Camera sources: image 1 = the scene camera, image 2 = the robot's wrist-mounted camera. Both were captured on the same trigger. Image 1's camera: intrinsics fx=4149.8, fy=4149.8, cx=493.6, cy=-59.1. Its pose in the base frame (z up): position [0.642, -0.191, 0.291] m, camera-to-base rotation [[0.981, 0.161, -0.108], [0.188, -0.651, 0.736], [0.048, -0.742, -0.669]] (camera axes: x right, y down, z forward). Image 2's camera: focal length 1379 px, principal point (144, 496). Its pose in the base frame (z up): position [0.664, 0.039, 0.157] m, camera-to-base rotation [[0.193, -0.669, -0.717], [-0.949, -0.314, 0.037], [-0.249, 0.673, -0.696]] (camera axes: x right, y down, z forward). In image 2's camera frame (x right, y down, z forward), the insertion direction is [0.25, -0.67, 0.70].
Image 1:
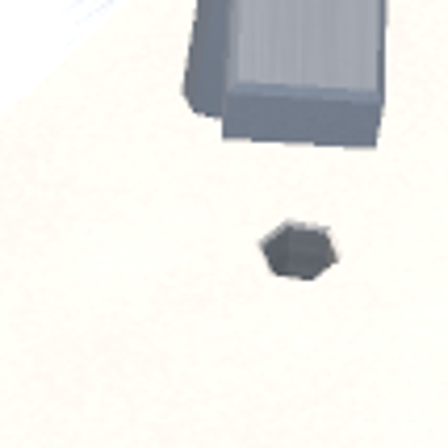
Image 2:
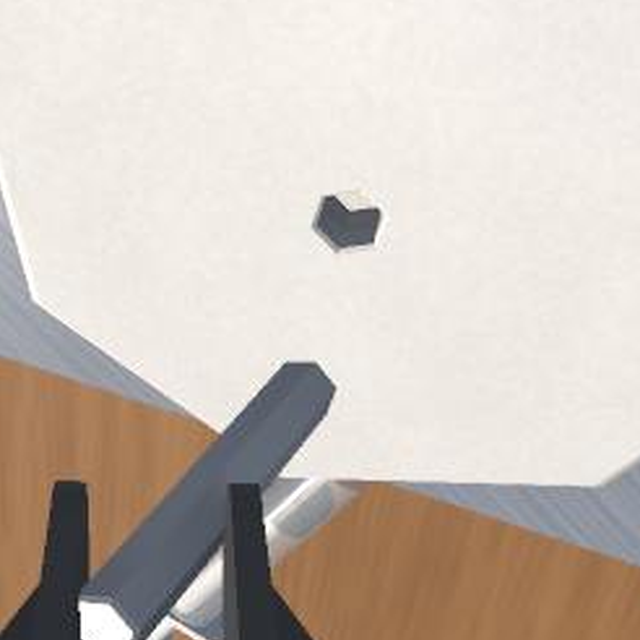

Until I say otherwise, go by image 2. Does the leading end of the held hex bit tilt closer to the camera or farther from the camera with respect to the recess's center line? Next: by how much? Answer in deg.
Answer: farther, 6 degrees
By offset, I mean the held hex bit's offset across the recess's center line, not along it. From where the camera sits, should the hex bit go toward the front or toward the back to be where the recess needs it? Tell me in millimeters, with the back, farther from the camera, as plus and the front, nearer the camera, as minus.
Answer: -6.8 mm
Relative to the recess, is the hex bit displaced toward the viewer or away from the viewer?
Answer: Away from the viewer
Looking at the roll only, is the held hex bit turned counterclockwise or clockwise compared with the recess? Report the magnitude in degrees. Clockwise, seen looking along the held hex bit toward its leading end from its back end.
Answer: counterclockwise, 1 degree
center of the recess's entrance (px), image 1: (300, 250)
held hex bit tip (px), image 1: (216, 104)
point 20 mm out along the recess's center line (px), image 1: (304, 70)
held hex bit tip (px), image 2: (307, 386)
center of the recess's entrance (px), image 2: (349, 222)
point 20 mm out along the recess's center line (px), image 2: (312, 356)
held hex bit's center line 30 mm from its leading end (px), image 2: (143, 580)
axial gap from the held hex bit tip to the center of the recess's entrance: 15.5 mm
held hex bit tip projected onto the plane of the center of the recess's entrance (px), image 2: (335, 283)
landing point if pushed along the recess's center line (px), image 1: (215, 242)
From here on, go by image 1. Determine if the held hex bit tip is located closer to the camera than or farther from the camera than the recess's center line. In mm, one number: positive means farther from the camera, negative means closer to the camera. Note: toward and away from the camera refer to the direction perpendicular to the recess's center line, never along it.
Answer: 0.8
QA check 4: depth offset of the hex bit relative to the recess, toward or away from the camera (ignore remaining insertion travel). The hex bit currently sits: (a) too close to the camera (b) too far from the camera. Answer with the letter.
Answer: b
